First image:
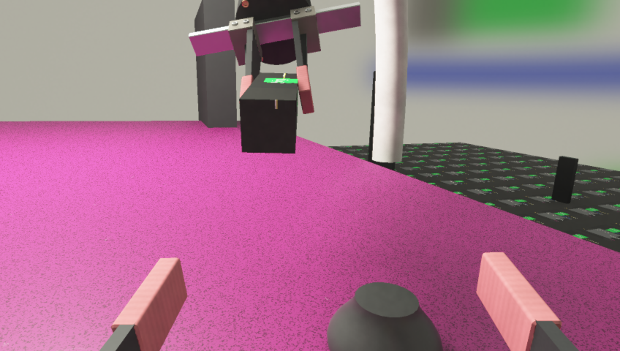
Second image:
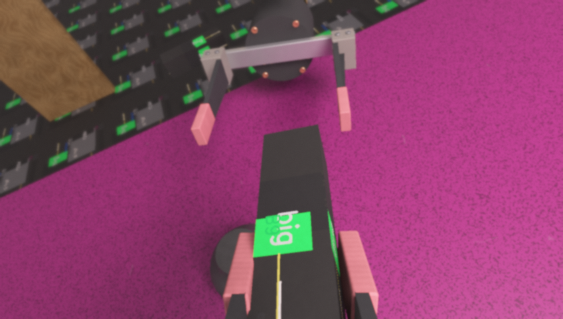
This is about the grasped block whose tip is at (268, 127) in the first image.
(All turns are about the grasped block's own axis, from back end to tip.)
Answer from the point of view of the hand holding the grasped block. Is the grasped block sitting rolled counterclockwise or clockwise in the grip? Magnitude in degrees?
11° counterclockwise
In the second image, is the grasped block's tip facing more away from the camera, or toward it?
Away
